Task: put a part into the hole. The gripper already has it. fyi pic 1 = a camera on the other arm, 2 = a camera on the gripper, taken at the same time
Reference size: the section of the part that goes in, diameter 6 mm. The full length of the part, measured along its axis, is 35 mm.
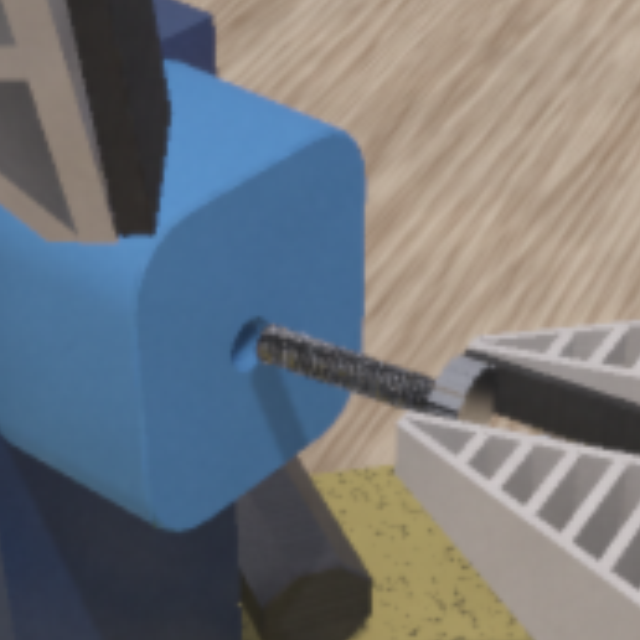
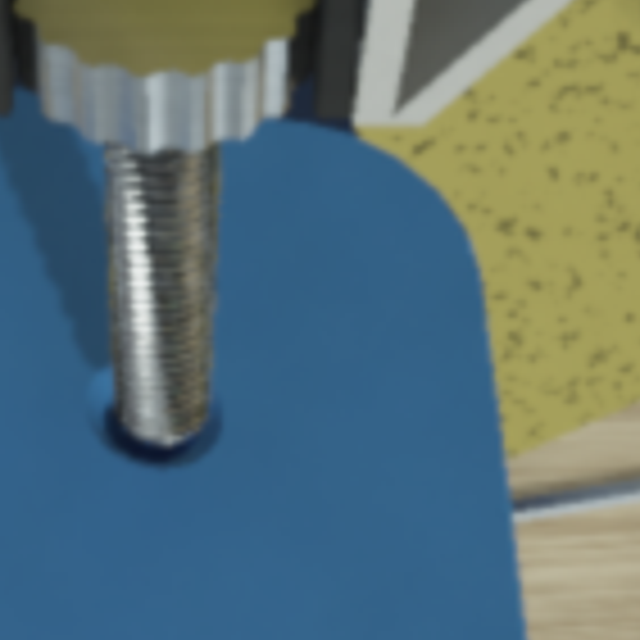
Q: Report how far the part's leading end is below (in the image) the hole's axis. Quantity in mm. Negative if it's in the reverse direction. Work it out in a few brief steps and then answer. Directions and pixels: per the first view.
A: Tip at (264, 342), hole at (250, 344)
Gap along the axis ≈ 2.8 mm
Pushed straight in, it lands at (250, 335)
Its miss has a component of 8.6 px up in the image
Scale that way ≈ 6.73 px/mm
Offset = 8.6 / 6.73 = 1.3 mm
=> -1.3

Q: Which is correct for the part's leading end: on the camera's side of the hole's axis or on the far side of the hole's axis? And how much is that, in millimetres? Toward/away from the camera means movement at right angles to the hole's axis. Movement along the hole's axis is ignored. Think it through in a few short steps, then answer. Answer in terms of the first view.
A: The first view: tip at (264, 342), hole at (250, 344)
The second view: tip at (162, 406), hole at (154, 410)
Let g be the gap along the axis, d the offset away from the first view's camera, and s the offset downward in the first view
s ≈ -1.3 mm
In the first view it looks 1.7 mm out along the axis: 0.83 g + 0.56 d = 1.7
In the second view it looks 0.4 mm across the axis (right is positive): -0.87 d + 0.49 s = 0.4
Solving: g = 2.9 mm, d = -1.2 mm
=> 1.2 mm to the camera's side

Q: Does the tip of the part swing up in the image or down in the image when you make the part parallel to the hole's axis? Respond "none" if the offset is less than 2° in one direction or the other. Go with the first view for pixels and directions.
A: up

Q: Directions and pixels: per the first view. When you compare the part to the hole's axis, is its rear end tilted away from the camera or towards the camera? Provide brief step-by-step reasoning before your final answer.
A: Tip at (264, 342)
30 mm back along its center line: (444, 402)
If it were straight, that would be at (425, 421)
The difference has a component of 12.1 px away from the camera
At about 3.28 px/mm, that's 12.1 / 3.28 = 3.7 mm
Its rear end leans asin(3.7 / 30) = 7° that way, so its tip points towards the camera
=> away

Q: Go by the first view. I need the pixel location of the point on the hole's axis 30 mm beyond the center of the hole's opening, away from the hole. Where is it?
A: (408, 423)

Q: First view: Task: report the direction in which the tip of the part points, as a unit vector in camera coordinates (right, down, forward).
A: [-0.88, -0.34, 0.33]

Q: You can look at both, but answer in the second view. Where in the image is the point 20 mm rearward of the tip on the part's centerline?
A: (162, 185)

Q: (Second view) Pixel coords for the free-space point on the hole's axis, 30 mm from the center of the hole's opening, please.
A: (256, 69)

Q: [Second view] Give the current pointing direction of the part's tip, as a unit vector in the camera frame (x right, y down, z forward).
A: [0.02, 0.54, 0.84]

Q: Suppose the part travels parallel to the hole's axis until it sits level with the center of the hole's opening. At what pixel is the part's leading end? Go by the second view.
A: (154, 432)
